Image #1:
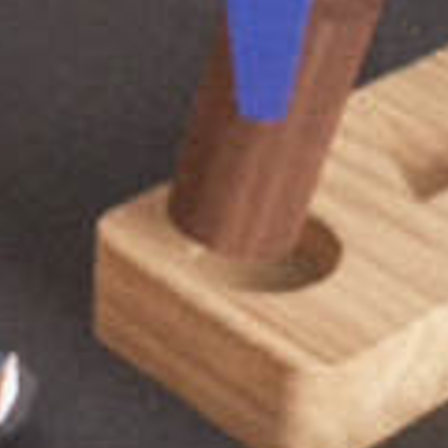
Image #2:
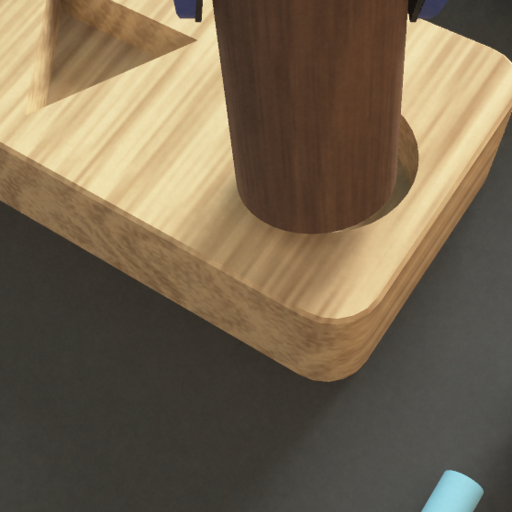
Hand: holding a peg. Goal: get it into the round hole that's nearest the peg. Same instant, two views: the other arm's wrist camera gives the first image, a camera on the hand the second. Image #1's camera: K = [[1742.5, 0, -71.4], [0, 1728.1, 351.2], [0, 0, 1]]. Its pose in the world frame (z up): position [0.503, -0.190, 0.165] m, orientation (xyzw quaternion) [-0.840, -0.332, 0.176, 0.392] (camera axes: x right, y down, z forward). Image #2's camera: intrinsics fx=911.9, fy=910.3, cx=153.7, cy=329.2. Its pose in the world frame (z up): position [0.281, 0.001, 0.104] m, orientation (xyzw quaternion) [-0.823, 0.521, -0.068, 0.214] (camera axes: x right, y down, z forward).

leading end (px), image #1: (232, 219)
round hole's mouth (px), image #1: (260, 245)
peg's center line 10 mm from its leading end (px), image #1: (246, 173)
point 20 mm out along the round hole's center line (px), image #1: (270, 151)
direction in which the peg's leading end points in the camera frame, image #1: [-0.15, 0.77, 0.62]
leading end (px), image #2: (315, 174)
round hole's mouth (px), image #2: (326, 155)
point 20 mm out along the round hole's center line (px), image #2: (334, 70)
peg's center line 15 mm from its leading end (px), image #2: (312, 98)
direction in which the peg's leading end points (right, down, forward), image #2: [0.17, 0.57, 0.80]
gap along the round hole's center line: 3.3 mm
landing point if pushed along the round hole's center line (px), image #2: (314, 186)
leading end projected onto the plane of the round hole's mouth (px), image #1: (230, 234)
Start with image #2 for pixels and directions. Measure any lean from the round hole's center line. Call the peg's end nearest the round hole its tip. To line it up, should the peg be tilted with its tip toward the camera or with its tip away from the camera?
Tilt it 10° with its tip away from the camera.
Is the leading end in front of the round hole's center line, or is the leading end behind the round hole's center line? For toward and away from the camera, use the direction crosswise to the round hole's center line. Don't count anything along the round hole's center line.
in front
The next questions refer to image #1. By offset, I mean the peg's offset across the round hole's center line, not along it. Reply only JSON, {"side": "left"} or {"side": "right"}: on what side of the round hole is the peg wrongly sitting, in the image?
{"side": "left"}
